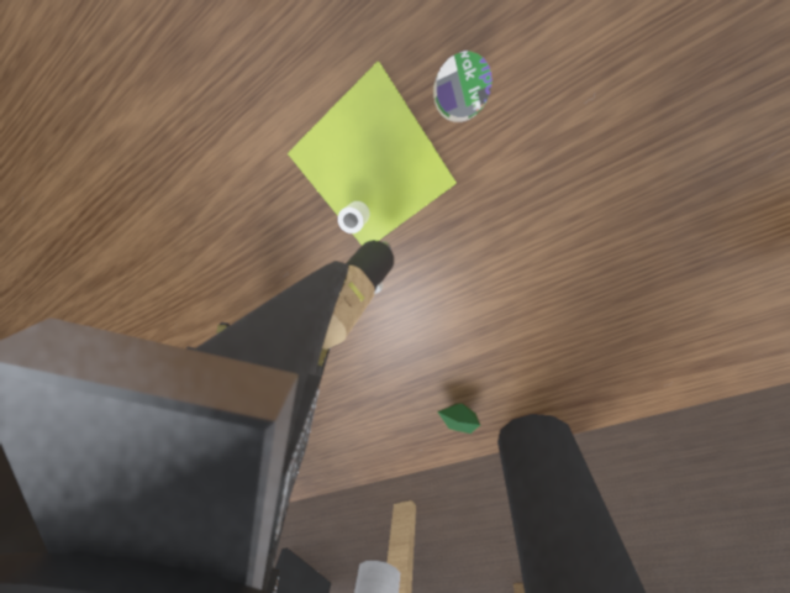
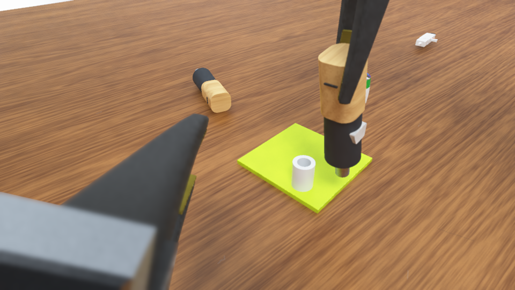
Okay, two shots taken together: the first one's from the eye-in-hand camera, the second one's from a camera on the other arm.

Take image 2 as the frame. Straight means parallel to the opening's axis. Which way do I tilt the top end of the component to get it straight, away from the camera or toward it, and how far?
Away from the camera, 8 degrees
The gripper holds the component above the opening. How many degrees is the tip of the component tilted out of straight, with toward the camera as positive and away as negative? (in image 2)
-8°
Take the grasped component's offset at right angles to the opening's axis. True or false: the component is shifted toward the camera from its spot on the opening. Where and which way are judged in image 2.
True
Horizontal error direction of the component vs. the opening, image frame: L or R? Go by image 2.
R
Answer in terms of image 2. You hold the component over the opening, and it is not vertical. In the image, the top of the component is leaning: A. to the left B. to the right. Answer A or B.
A
